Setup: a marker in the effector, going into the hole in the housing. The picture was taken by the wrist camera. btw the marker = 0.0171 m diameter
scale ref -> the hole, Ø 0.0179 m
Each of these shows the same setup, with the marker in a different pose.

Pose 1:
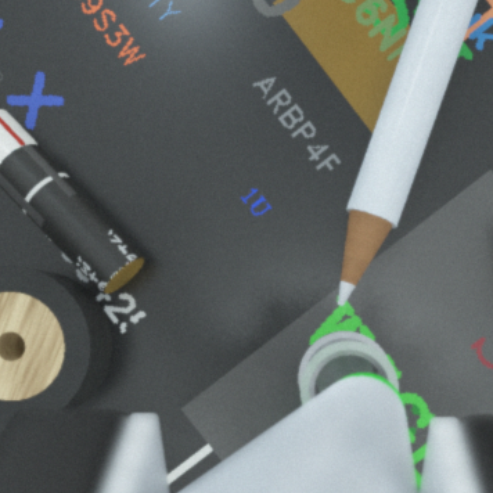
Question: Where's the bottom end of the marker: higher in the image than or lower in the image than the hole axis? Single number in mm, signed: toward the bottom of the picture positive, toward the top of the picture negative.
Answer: 1.9

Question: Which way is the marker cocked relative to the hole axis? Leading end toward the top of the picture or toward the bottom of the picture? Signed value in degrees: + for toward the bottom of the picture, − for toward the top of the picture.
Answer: 2

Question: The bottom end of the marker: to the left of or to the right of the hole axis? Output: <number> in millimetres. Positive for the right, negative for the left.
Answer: 1.9

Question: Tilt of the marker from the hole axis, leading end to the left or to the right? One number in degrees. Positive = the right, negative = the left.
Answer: 6

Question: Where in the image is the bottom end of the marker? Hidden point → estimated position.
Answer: (363, 413)

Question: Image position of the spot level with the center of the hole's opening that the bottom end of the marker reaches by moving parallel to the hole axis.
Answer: (357, 397)

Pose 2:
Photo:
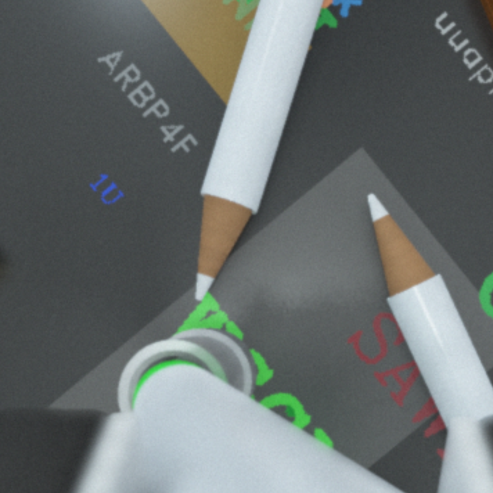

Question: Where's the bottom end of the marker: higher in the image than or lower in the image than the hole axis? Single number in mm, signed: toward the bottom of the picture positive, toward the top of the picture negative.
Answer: -0.2

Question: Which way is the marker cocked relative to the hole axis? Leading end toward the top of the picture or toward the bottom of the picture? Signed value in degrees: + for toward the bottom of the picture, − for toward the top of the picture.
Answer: 0

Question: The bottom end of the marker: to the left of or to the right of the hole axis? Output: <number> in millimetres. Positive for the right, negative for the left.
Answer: 3.2

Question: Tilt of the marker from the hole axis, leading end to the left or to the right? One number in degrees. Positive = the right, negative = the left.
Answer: -15

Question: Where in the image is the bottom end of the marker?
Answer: (176, 402)

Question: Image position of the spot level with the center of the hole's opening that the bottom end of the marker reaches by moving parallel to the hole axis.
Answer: (188, 394)

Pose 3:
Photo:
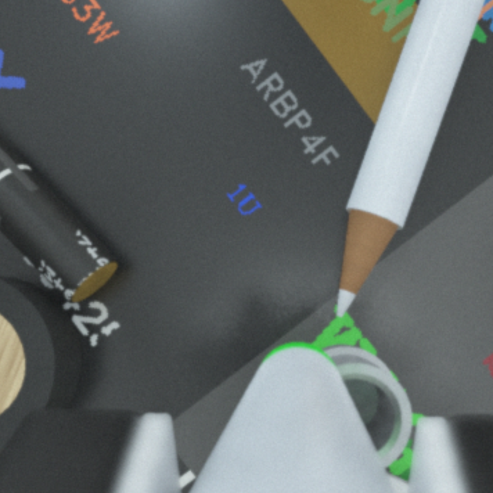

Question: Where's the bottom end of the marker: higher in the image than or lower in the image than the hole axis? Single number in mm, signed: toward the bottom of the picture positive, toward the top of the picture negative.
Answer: -8.8

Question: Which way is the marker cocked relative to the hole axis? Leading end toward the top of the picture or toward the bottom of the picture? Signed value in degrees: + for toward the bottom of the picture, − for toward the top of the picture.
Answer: -2

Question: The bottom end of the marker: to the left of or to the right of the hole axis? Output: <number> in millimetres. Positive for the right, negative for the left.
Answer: -12.4

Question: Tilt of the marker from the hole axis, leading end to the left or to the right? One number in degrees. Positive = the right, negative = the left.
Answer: -1

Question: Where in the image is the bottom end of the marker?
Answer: (297, 382)

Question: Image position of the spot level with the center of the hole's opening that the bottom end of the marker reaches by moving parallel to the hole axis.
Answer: (298, 380)

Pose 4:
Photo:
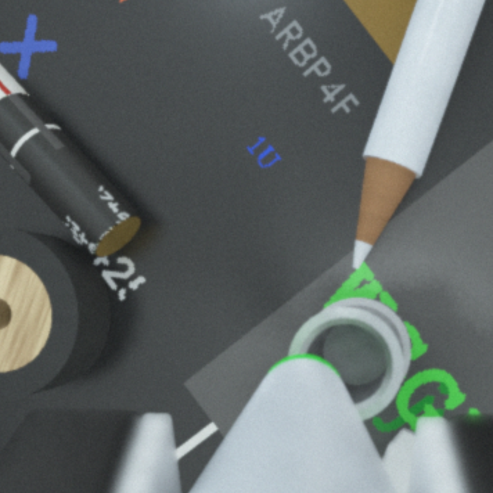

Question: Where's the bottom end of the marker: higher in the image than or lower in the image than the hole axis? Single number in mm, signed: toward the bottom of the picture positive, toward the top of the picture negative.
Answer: 5.7

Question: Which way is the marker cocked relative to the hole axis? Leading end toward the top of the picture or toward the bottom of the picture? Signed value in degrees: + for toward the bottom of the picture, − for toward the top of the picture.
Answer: 1

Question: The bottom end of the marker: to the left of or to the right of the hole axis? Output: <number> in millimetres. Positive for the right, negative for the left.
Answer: -8.3

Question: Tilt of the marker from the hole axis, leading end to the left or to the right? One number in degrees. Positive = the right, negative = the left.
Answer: -8

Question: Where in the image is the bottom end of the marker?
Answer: (303, 394)

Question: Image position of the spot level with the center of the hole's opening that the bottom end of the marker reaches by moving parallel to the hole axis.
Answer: (306, 390)

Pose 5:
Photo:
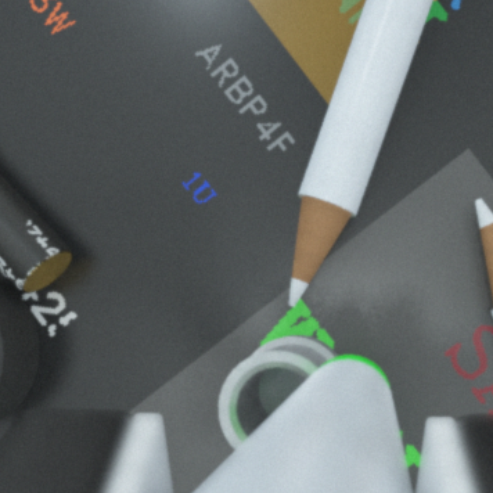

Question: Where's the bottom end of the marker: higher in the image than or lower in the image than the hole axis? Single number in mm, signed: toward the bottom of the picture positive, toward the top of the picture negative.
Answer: -3.2

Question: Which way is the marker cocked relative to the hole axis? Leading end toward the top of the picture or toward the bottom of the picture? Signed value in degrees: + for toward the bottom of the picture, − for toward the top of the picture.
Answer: 0

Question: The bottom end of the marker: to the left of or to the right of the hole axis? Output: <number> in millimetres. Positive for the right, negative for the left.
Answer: 15.4

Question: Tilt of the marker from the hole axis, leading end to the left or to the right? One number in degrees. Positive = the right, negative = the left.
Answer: 2

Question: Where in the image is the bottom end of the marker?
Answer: (349, 395)

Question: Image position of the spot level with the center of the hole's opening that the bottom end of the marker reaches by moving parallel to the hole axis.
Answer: (349, 395)

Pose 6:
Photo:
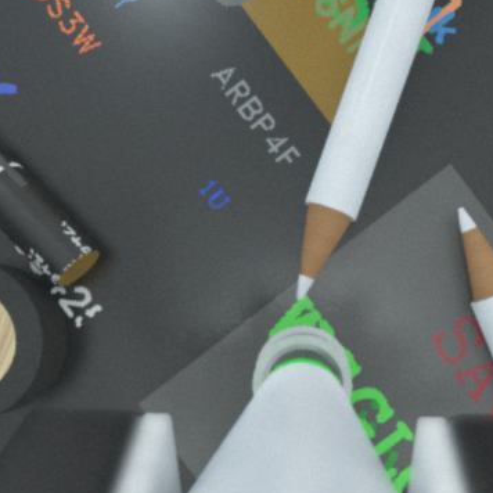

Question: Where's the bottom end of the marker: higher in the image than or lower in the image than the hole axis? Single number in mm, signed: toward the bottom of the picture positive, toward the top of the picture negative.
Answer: 0.4

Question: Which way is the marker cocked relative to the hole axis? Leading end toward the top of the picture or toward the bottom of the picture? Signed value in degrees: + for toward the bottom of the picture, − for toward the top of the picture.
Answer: 0

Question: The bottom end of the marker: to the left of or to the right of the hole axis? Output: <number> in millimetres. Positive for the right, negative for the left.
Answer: 0.0

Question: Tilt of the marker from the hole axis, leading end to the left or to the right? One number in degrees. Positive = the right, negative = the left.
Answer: 0

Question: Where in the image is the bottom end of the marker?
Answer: (302, 399)

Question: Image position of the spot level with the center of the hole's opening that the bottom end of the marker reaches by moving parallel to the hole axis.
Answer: (302, 386)

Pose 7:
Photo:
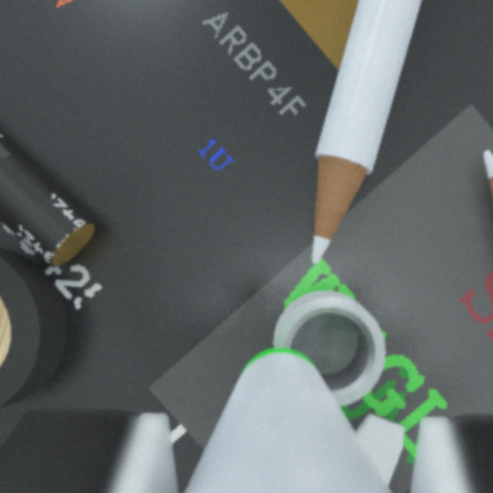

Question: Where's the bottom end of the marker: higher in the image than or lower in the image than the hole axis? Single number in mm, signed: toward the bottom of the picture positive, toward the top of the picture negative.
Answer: 6.6

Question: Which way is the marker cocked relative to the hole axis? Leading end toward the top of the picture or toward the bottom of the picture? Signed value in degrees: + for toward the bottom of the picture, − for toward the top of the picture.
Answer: 0

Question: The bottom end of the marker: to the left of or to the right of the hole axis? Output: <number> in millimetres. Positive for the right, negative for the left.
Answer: -10.8

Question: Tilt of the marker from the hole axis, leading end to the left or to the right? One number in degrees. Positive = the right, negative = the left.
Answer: -3

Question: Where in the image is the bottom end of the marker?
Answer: (280, 388)

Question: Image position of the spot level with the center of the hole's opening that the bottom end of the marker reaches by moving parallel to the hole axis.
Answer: (282, 381)

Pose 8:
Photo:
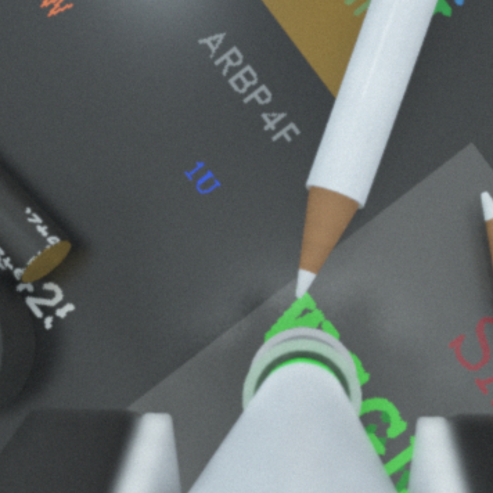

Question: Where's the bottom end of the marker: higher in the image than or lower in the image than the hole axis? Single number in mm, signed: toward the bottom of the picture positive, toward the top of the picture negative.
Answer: 0.0

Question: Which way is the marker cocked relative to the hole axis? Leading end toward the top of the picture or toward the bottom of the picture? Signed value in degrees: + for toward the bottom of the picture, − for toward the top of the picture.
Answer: 0

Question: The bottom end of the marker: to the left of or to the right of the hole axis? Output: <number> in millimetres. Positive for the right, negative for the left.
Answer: 0.0

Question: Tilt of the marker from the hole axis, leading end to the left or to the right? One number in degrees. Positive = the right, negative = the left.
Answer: 0

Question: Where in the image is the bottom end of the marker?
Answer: (302, 399)

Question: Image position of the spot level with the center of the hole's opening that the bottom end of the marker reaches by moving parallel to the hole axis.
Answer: (302, 398)
